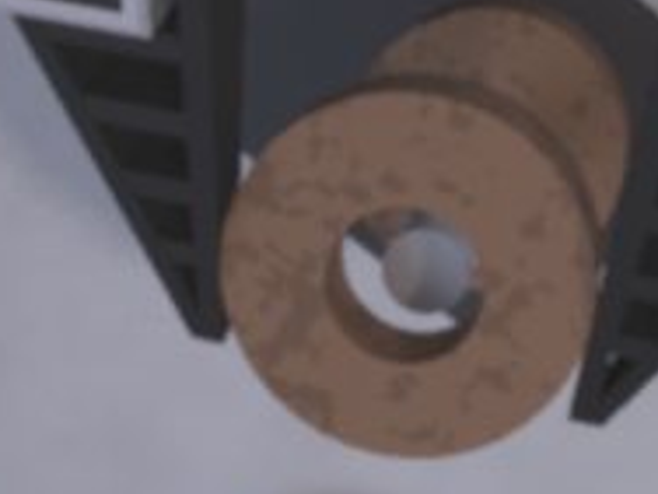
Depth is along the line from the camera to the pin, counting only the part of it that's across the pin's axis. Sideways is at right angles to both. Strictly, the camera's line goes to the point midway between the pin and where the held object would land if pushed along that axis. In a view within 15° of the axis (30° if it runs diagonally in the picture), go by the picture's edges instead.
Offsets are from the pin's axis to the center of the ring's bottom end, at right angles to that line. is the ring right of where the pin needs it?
no
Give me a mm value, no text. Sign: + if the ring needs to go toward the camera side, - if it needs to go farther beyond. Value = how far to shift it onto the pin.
-2
